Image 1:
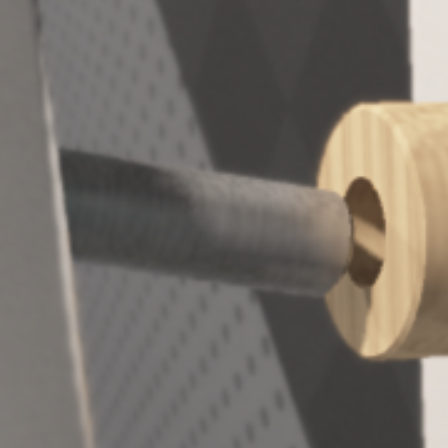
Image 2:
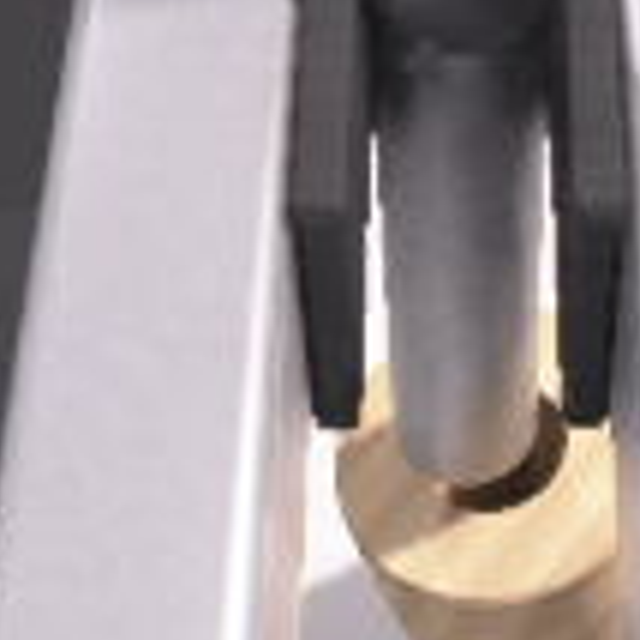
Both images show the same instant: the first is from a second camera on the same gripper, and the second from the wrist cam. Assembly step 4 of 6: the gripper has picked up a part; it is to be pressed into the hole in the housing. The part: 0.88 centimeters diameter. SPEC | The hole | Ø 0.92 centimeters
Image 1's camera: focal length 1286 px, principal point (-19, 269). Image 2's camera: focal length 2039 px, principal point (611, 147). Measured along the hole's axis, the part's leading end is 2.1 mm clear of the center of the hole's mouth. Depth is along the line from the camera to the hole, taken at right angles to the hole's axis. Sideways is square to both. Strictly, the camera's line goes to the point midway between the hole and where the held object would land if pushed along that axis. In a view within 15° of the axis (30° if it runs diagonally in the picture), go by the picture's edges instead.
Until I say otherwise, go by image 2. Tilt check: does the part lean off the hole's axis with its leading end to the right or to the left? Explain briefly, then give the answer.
Leading end at (464, 430)
30 mm back along its center line: (460, 104)
If it were straight, that would be at (339, 141)
The difference has a component of 126.5 px to the right
At about 20.15 px/mm, that's 126.5 / 20.15 = 6.3 mm
Its tail end leans asin(6.3 / 30) = 12° that way, so its leading end points to the left
Answer: left
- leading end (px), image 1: (332, 245)
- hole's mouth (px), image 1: (361, 233)
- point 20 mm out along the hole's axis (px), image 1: (120, 243)
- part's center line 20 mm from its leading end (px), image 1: (101, 210)
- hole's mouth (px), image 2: (495, 445)
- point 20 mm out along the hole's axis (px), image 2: (423, 271)
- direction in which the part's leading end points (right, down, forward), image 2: [-0.05, 0.65, 0.76]
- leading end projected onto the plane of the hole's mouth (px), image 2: (471, 446)
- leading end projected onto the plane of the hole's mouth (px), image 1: (356, 244)
